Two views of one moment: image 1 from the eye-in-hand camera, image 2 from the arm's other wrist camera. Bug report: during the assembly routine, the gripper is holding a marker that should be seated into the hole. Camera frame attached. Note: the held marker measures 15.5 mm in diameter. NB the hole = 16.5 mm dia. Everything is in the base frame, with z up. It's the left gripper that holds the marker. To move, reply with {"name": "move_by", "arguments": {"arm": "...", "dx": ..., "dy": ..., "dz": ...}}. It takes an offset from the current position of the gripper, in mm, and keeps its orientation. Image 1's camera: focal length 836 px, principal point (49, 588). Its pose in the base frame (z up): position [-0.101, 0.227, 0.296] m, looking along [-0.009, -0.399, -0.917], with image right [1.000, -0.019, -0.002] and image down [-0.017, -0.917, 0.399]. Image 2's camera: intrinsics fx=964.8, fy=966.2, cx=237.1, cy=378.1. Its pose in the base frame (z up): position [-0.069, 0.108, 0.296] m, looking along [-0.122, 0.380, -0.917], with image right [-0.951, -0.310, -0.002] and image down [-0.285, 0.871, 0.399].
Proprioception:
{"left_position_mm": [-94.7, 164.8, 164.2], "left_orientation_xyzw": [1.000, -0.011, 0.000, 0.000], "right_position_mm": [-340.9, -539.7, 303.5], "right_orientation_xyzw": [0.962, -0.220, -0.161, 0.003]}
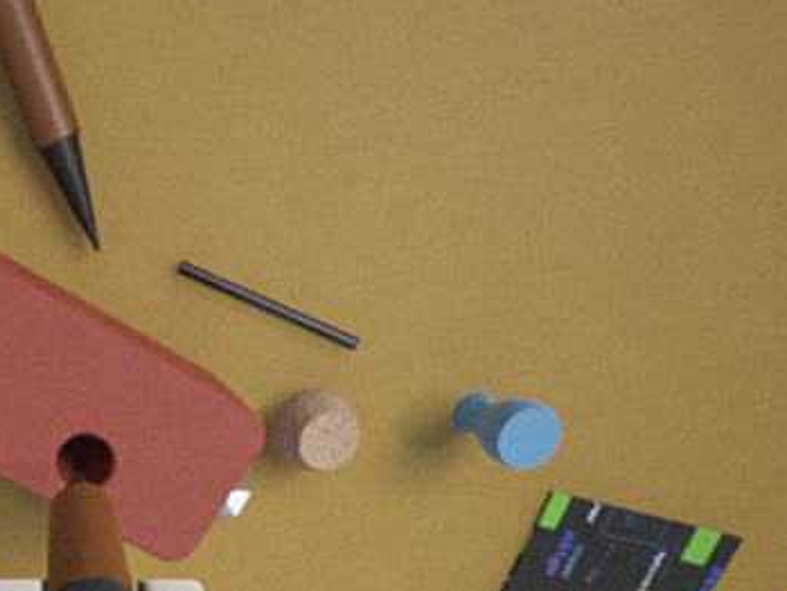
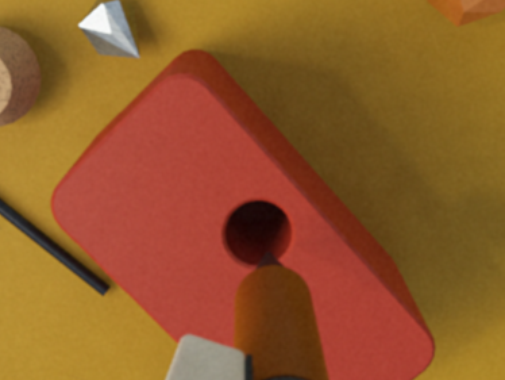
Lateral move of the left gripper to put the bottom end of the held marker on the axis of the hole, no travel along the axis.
{"name": "move_by", "arguments": {"arm": "left", "dx": 2.4, "dy": -0.6, "dz": 0.0}}
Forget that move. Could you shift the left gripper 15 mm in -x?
{"name": "move_by", "arguments": {"arm": "left", "dx": -15.0, "dy": 0.0, "dz": 0.0}}
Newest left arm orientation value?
[1.000, -0.011, 0.000, 0.000]
